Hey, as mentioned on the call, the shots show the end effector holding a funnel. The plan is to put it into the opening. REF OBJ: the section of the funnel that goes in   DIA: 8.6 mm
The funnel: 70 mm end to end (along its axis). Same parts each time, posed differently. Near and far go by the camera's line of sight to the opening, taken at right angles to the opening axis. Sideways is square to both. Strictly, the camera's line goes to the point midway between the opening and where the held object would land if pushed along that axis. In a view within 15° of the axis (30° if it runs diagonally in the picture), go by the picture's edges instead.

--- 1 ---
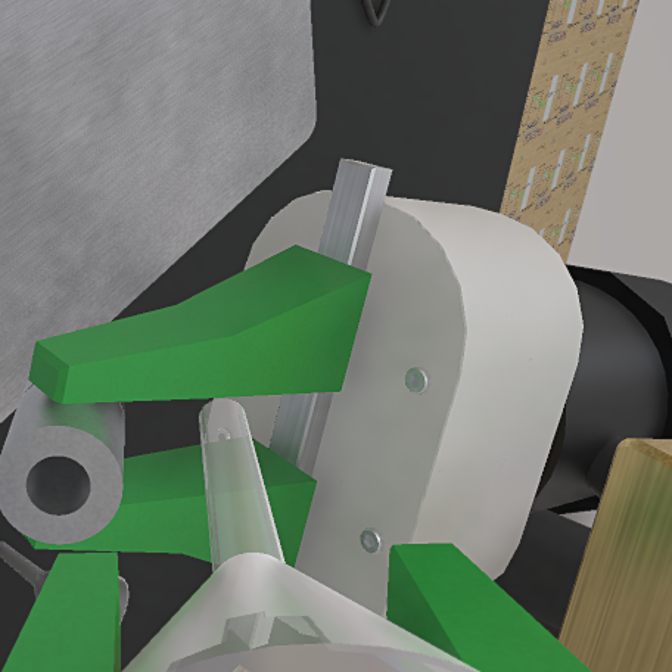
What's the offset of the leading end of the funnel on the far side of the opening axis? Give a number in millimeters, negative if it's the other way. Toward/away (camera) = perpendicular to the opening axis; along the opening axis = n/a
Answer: -11.2
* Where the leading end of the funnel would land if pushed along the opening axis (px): (221, 415)
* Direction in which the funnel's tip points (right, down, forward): [0.00, -0.43, 0.90]
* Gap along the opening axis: 0.9 mm

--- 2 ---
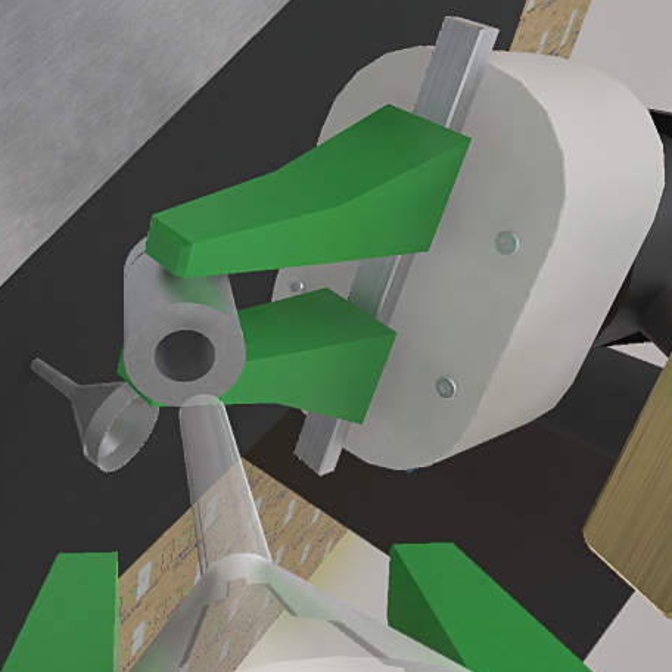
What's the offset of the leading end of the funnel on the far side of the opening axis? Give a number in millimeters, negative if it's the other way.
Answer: 1.6
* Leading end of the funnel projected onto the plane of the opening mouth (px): (195, 363)
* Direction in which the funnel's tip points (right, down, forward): [-0.05, -0.45, 0.89]
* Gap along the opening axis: 13.5 mm

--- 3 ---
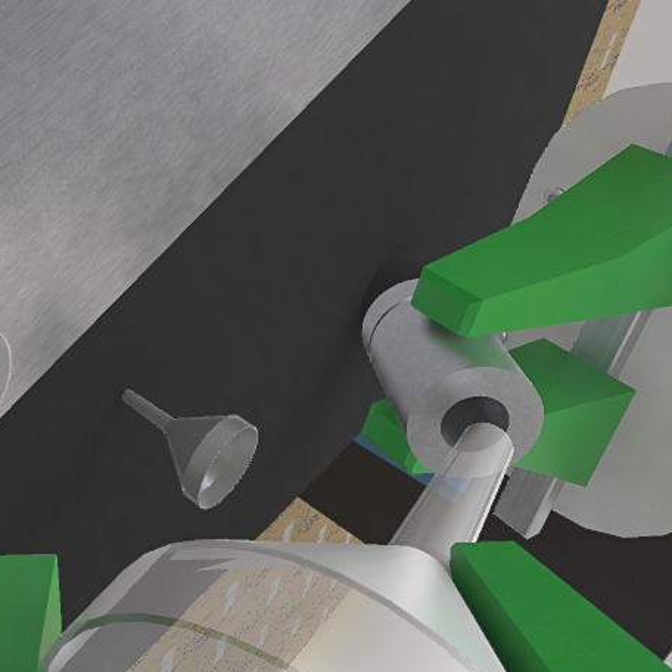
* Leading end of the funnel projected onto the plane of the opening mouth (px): (475, 424)
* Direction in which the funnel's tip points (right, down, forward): [0.59, -0.33, 0.74]
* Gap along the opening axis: 4.8 mm

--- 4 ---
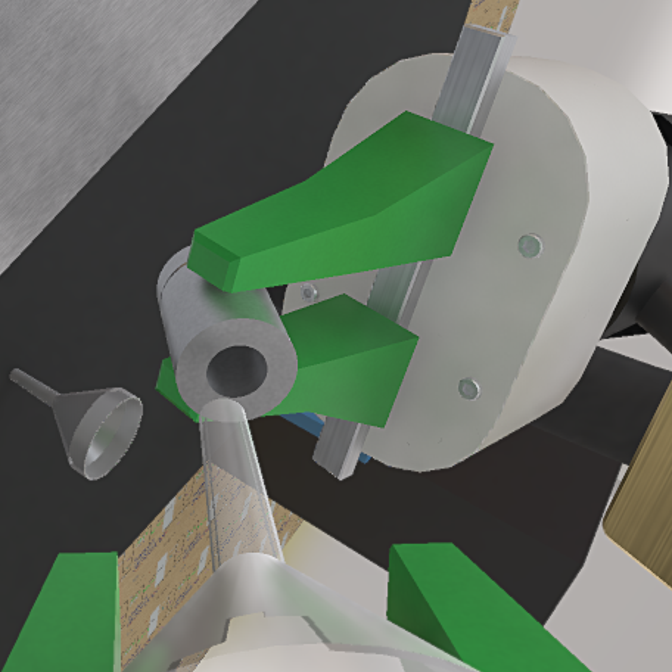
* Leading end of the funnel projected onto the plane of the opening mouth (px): (209, 375)
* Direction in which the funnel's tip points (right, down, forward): [0.00, -0.43, 0.90]
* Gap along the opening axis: 11.2 mm

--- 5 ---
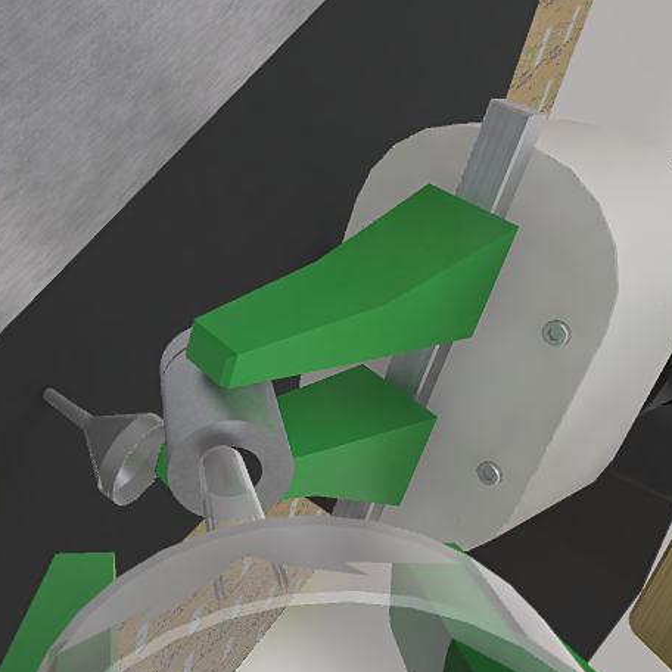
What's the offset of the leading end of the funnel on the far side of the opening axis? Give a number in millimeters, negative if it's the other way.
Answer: -3.6
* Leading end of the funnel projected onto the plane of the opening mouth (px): (219, 455)
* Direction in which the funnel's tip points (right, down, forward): [0.00, -0.19, 0.98]
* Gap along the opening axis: 2.8 mm

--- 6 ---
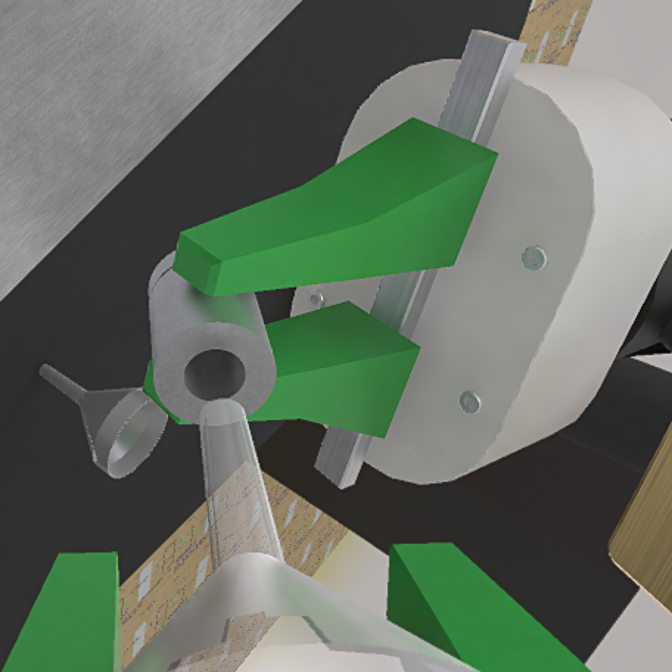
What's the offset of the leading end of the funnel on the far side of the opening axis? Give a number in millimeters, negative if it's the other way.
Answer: 0.0
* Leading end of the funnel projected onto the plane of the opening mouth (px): (214, 375)
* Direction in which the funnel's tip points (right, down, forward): [0.00, -0.43, 0.90]
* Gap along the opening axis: 11.2 mm

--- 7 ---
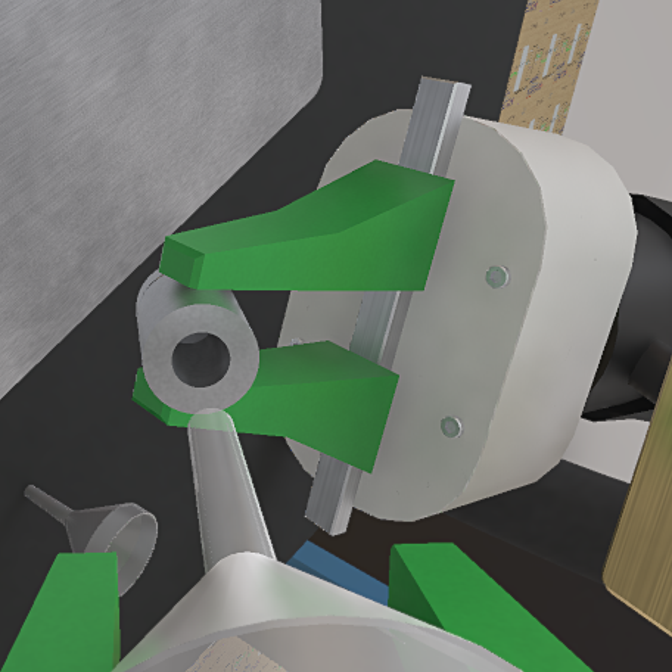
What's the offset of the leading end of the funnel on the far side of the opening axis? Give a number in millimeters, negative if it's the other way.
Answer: 3.7
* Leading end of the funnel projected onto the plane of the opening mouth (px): (197, 382)
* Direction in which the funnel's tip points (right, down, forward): [-0.03, -0.38, 0.92]
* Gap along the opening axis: 17.6 mm

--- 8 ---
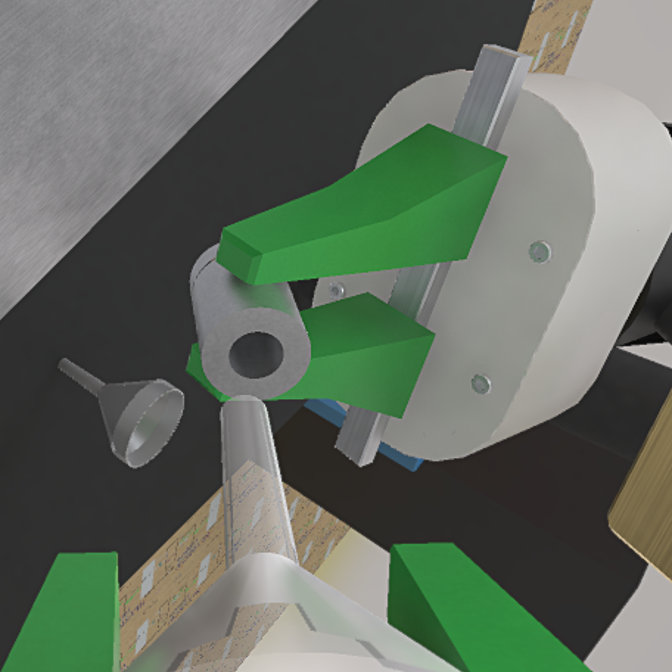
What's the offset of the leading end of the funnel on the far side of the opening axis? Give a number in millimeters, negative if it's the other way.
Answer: -8.0
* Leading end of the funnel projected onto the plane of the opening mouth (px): (224, 323)
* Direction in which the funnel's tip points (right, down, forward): [0.05, -0.45, 0.89]
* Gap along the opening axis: 26.6 mm
